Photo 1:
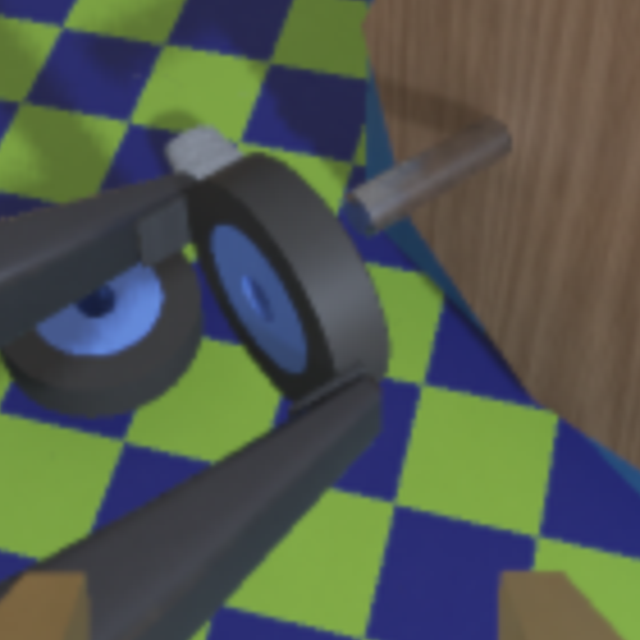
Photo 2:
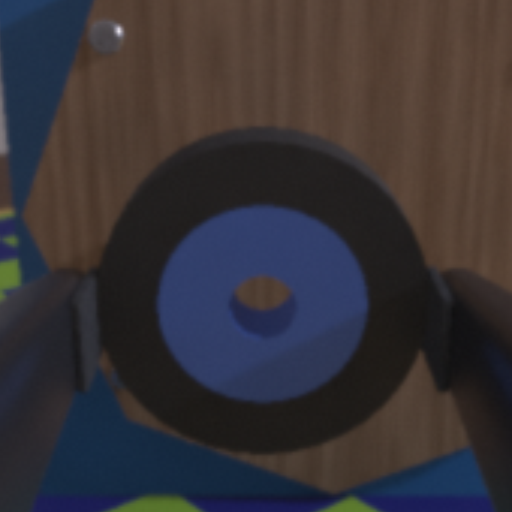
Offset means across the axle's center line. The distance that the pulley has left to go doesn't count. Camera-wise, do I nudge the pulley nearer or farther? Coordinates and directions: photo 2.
nearer
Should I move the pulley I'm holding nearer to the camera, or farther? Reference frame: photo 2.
I should move it nearer.
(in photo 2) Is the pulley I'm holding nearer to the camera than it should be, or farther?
It's farther than it should be.
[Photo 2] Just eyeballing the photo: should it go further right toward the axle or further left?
It should go further left.
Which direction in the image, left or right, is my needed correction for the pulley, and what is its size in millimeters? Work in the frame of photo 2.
Left, 4.2 mm
